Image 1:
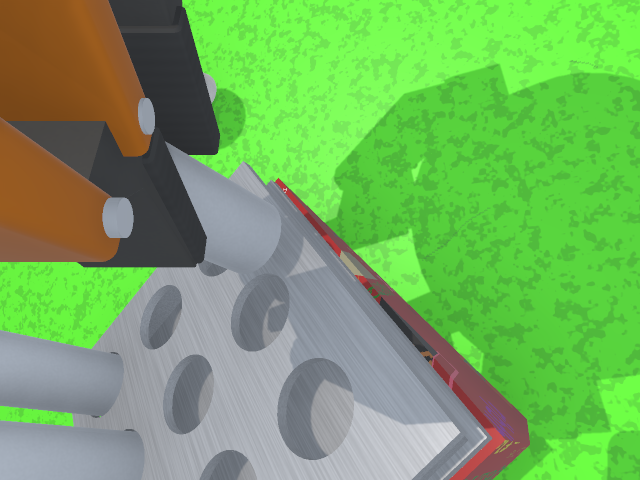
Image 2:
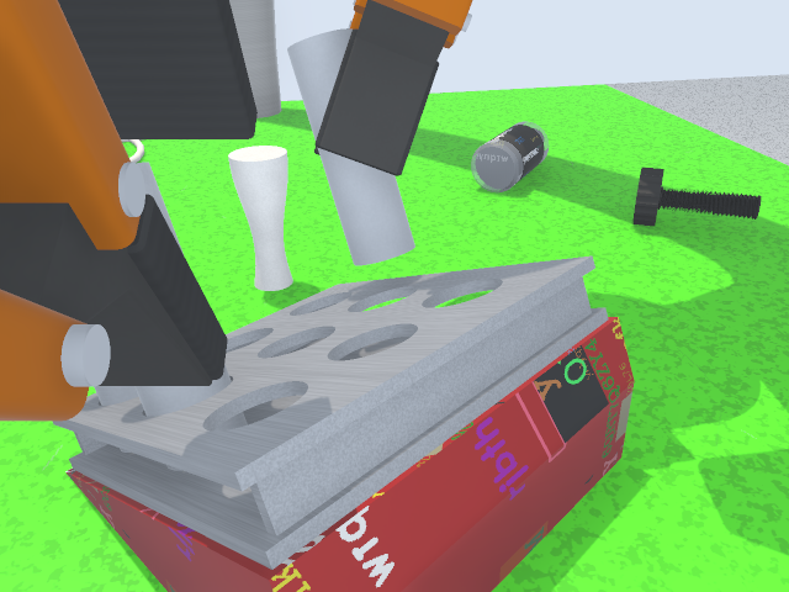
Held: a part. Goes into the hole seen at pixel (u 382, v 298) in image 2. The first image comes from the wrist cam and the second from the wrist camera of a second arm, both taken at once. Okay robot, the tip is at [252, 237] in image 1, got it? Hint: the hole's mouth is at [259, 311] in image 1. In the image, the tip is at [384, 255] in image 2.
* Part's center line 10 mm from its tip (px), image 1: [224, 223]
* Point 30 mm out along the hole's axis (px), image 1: [168, 277]
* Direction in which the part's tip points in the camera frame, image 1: [0.59, 0.34, 0.73]
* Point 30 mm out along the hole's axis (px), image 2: [351, 202]
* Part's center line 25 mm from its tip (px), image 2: [361, 179]
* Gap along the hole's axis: 10.1 mm
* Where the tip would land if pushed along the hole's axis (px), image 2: [393, 284]
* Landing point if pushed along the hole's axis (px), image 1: [277, 250]
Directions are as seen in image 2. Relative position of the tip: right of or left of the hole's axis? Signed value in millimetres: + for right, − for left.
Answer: 4.7
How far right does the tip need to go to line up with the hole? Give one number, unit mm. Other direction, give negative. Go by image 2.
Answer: -4.7
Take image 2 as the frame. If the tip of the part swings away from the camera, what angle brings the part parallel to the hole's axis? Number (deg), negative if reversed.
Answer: -2
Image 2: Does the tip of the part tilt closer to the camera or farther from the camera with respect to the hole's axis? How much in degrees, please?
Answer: 2 degrees farther
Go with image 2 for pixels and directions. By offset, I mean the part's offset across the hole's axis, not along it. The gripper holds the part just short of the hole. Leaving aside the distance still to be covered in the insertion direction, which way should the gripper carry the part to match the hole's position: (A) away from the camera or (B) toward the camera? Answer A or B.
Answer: B
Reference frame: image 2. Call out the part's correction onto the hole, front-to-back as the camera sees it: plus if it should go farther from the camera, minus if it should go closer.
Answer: -17.2 mm
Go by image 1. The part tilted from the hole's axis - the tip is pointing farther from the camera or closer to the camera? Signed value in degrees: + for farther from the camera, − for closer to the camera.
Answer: 2
